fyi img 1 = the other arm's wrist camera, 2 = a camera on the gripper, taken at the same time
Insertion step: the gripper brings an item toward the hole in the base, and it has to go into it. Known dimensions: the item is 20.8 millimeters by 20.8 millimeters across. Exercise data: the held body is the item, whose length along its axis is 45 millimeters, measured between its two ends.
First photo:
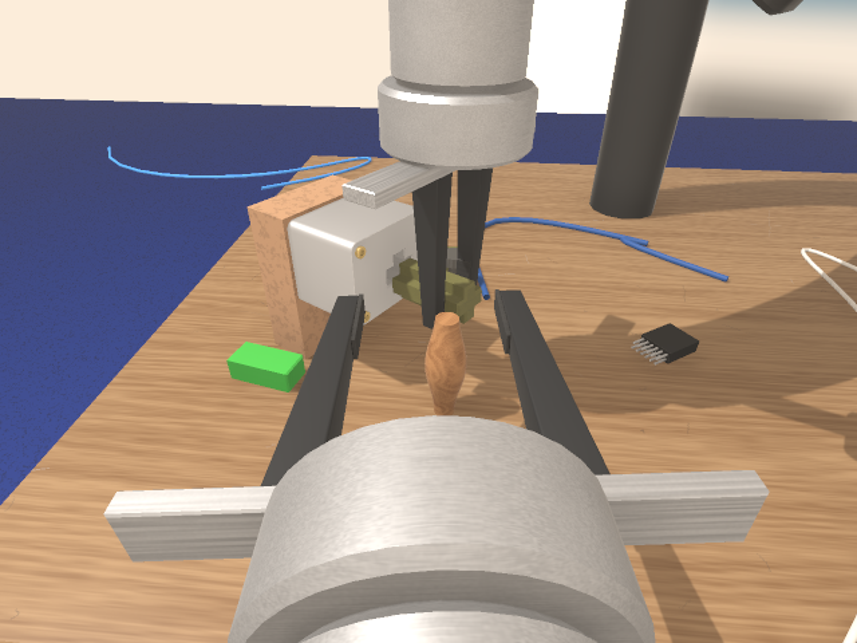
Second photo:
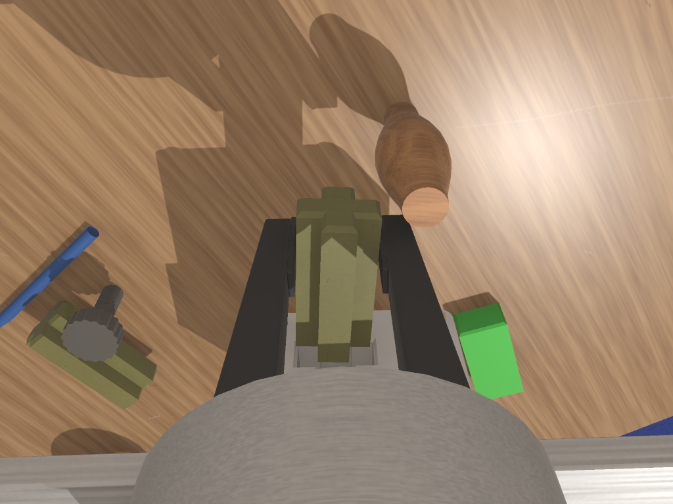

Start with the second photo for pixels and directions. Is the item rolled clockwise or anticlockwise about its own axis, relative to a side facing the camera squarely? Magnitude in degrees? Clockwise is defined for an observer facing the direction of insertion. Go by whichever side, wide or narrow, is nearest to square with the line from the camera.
anticlockwise, 3 degrees
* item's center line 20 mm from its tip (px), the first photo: (432, 288)
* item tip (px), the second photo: (332, 339)
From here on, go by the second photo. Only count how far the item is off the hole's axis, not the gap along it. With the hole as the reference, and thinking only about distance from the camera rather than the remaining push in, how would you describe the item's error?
Further from the camera than the target
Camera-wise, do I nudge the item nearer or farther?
nearer
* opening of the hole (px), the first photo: (400, 271)
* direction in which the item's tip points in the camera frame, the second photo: [-0.04, 0.81, 0.58]
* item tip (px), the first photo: (403, 277)
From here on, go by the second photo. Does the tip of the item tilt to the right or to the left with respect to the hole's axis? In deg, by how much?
left, 4 degrees
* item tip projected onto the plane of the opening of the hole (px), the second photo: (332, 343)
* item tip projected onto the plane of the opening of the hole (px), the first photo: (401, 276)
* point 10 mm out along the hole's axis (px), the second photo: (334, 325)
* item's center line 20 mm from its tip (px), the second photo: (335, 284)
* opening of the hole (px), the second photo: (335, 352)
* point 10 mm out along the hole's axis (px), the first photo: (415, 276)
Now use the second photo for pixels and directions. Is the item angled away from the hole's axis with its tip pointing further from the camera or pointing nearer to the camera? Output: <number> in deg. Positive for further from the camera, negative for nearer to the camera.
+2
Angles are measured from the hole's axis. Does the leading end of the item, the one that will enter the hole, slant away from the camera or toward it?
away
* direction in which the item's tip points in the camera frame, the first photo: [-0.77, -0.34, 0.54]
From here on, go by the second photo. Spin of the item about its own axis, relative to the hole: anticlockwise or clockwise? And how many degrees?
0 degrees
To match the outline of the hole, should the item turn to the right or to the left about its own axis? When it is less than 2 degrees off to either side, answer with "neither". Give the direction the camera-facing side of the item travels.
neither
